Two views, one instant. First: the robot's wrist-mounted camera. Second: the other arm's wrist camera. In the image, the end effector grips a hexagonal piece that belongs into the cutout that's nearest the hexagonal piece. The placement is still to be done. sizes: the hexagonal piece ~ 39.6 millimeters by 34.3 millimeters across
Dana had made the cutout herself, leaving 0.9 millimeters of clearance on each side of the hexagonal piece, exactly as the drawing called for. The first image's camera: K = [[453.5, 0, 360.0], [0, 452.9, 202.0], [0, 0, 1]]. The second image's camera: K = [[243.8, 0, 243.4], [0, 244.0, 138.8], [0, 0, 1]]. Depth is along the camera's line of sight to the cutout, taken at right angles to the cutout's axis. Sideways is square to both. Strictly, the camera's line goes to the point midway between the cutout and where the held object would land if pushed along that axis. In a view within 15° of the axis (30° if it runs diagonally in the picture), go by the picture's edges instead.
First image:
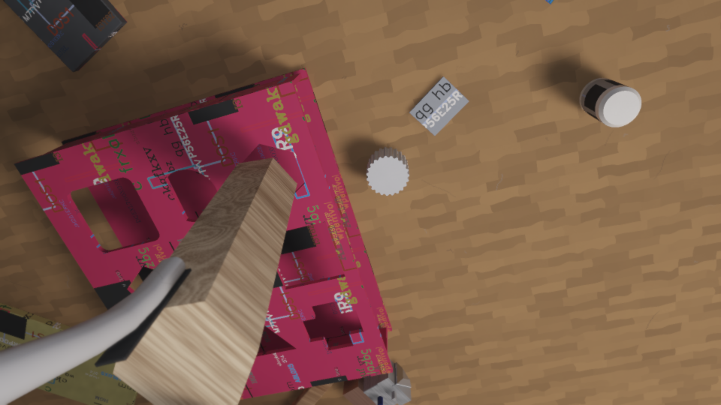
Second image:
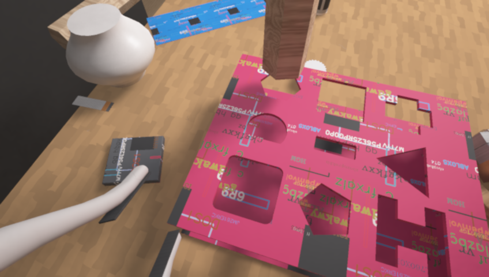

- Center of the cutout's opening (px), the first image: (271, 175)
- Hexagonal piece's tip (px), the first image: (262, 189)
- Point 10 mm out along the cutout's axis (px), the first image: (267, 181)
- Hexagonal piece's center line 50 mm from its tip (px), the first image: (247, 223)
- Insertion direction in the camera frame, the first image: [0.05, -0.42, 0.90]
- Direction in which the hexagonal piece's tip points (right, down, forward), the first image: [-0.06, -0.35, 0.94]
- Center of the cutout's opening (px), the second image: (280, 84)
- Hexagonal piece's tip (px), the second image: (283, 67)
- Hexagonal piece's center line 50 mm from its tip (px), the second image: (291, 11)
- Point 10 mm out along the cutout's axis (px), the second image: (281, 77)
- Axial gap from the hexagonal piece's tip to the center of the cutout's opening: 23 mm
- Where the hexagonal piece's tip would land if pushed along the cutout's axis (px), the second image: (280, 84)
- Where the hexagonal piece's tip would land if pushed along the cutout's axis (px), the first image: (271, 174)
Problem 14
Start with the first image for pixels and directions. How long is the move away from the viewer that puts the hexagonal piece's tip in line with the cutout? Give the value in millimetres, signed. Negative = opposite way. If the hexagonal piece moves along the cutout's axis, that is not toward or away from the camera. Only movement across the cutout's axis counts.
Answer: 0
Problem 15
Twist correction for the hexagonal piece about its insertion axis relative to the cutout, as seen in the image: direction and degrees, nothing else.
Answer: clockwise 22°
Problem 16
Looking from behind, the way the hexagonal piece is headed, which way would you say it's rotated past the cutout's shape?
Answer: Counterclockwise.
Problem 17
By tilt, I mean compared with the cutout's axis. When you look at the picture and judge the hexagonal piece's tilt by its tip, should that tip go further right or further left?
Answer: The tip should go further right.
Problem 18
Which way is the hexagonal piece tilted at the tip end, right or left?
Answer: Left
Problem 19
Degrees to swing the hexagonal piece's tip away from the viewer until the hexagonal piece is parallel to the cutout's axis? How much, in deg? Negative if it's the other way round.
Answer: -7
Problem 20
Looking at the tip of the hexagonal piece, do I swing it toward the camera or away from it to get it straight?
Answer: Toward
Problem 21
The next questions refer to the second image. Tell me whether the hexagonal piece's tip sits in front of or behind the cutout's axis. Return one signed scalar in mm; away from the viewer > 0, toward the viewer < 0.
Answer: 0
